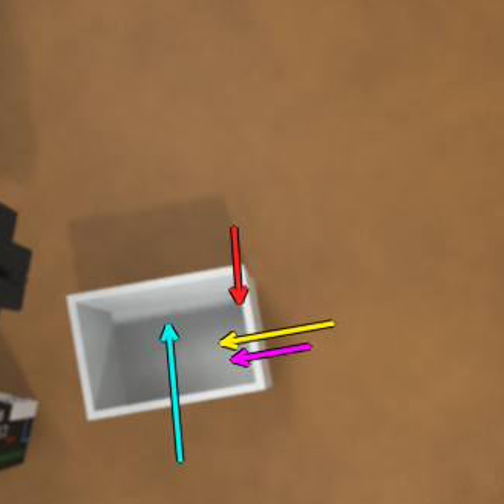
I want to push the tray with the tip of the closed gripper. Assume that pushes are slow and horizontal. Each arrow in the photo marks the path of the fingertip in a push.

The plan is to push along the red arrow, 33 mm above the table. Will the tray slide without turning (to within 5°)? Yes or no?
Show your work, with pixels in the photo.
The push goes from (234, 228) to (239, 301).
In the photo, it goes mostly down.
The center of mass is at (180, 345). Projected to the push's height, it's at (176, 344).
The push's line passes right of the center of mass.
Pushing down, right of the center of mass, turns it clockwise.
Answer: No
